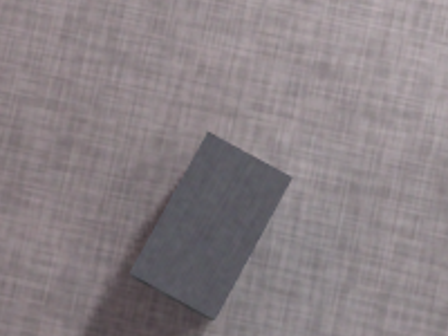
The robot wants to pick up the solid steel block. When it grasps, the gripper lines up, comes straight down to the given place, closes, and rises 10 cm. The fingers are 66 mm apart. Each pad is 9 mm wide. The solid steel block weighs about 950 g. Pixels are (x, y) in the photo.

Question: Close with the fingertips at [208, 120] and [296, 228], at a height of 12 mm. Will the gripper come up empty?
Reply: Yes.
